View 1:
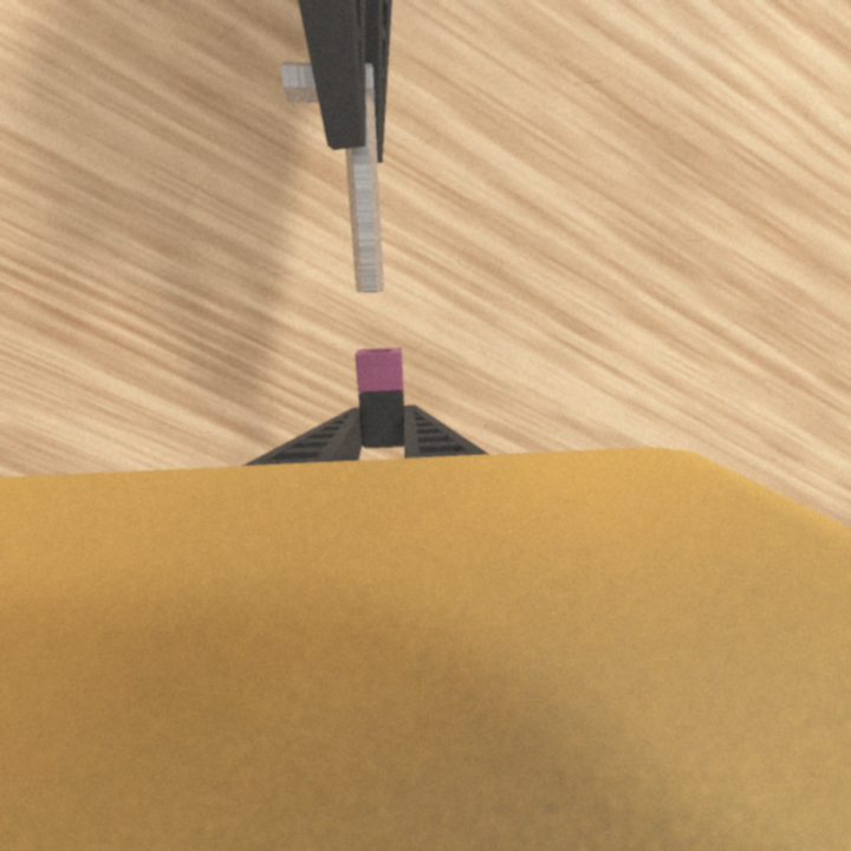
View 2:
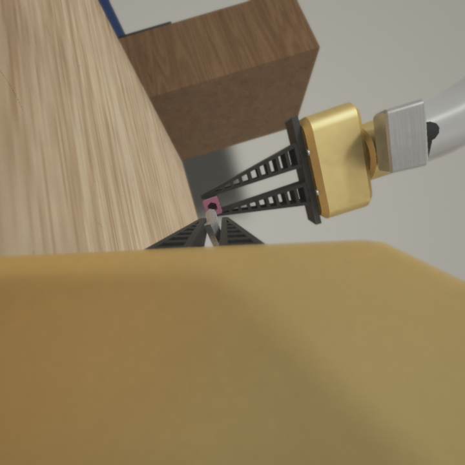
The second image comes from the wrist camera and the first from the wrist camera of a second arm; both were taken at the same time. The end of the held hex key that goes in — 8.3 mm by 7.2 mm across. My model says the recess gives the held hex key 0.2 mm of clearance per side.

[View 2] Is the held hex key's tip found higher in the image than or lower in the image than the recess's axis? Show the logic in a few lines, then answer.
Tip at (211, 213), recess at (212, 207)
Gap along the axis ≈ 17.1 mm
Pushed straight in, it lands at (211, 209)
Its miss has a component of 2.4 px toward the bottom of the picture
Scale that way ≈ 1.19 px/mm
Offset = 2.4 / 1.19 = 2.0 mm
So: lower
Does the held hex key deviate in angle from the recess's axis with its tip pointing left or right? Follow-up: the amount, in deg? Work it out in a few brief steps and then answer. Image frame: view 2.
Tip at (211, 213)
50 mm back along its center line: (213, 229)
If it were straight, that would be at (208, 230)
The difference has a component of 4.3 px right
At about 1.81 px/mm, that's 4.3 / 1.81 = 2.4 mm
Its tail end leans asin(2.4 / 50) = 3° that way, so its tip points left
So: left, 3 deg
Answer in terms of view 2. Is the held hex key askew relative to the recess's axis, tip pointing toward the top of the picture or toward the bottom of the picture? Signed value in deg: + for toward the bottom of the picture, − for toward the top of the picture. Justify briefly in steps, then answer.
Tip at (211, 213)
50 mm back along its center line: (213, 229)
If it were straight, that would be at (208, 230)
The difference has a component of 1.7 px toward the top of the picture
At about 1.74 px/mm, that's 1.7 / 1.74 = 1.0 mm
Its tail end leans asin(1.0 / 50) = 1° that way, so its tip points toward the bottom of the picture
So: 1
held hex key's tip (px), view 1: (370, 292)
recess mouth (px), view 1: (379, 350)
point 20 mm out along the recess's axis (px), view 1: (375, 281)
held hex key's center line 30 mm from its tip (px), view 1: (362, 175)
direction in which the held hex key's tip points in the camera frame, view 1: [0.02, 0.94, 0.35]
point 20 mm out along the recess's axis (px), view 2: (211, 211)
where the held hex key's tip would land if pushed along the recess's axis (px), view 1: (373, 350)
